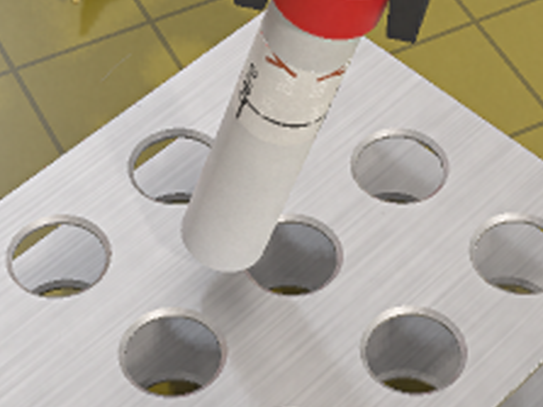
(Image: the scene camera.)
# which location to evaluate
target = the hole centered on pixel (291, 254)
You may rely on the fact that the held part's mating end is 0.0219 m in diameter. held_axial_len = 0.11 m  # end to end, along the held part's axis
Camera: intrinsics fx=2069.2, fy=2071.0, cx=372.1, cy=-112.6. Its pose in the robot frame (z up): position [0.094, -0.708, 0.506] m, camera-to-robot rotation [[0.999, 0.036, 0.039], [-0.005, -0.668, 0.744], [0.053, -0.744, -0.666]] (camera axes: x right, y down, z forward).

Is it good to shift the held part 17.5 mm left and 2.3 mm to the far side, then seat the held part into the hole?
Not yet. That move goes the wrong way. Swing the held part's upper end 14° left and 4° to the far side, pivoting on its bottom. Shift the held part 17.5 mm right and 2.3 mm to the far side. Then guide it straight in.
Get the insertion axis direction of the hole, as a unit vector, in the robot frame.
[0.00, 0.00, -1.00]
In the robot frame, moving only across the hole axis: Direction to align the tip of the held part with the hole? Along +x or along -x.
+x
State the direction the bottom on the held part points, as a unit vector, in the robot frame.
[-0.24, 0.06, -0.97]
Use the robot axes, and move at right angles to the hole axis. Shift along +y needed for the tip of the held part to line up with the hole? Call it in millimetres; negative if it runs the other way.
2.6
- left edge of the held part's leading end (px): [184, 230]
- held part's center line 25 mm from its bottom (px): [247, 179]
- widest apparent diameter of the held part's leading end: 78 px
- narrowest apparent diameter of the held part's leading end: 64 px
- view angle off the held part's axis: 36°
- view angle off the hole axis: 38°
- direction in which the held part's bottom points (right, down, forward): [-0.29, 0.67, 0.68]
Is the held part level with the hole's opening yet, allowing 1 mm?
no
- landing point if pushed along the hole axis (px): [222, 260]
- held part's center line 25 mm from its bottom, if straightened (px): [223, 171]
